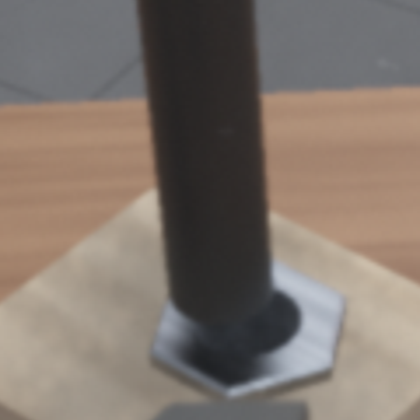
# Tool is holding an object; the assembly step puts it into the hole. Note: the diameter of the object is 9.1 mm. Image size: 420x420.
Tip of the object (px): [221, 289]
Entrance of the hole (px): [248, 320]
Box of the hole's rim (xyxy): [194, 284, 302, 357]
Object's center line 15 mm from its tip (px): [209, 153]
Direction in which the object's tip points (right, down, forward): [-0.02, 0.76, 0.65]
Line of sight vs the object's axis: 48 deg
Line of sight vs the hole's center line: 47 deg
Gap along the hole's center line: 3 mm
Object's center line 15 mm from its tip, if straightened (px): [209, 153]
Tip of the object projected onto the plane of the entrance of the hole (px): [223, 314]
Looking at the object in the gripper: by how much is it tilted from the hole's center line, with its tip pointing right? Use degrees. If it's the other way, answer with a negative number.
0
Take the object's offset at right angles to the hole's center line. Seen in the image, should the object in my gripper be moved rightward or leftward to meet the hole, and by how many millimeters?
Rightward, 2 mm
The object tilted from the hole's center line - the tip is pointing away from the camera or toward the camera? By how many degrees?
0 deg
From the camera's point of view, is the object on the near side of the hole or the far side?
The far side.
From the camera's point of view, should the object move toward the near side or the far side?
Toward the near side.
